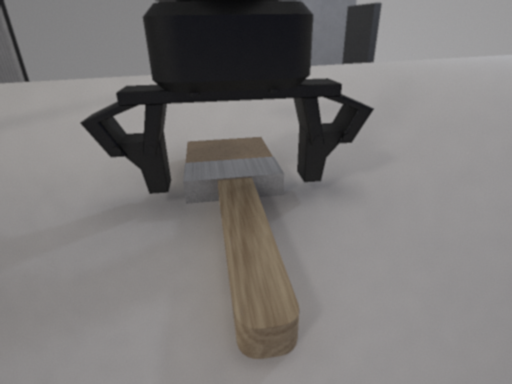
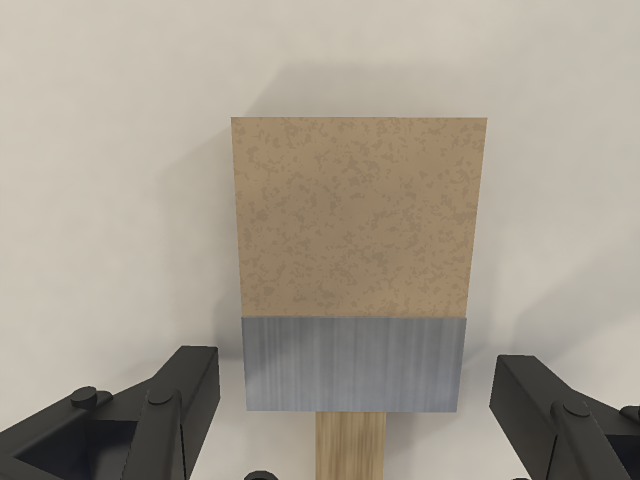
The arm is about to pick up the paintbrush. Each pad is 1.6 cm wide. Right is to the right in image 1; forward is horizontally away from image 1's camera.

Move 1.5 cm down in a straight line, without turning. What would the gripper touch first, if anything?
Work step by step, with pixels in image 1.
Path of the gripper's tip: (236, 181) to (237, 205)
Height above the table: 0.8 cm to -0.7 cm
After 0.8 cm, a finger hits the table at (170, 206).
Answer: The table
